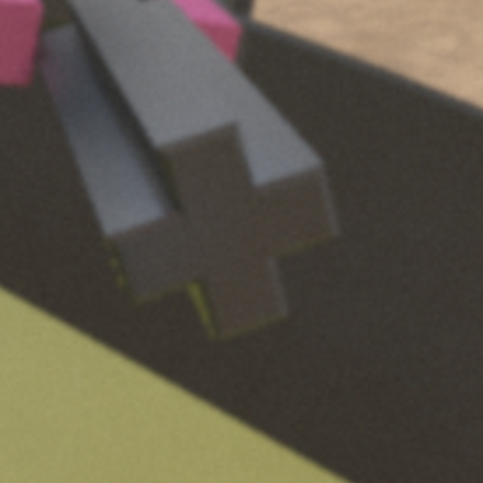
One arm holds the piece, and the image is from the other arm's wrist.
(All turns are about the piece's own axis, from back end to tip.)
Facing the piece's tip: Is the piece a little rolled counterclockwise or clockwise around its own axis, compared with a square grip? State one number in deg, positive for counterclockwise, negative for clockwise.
25
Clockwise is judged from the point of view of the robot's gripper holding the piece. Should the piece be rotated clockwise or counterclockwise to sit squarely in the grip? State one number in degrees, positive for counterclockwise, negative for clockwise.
25
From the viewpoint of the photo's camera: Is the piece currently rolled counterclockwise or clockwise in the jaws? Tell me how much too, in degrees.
25 deg counterclockwise
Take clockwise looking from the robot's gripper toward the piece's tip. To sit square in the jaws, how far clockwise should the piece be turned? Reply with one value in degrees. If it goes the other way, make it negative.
-25
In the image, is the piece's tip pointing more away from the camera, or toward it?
Toward
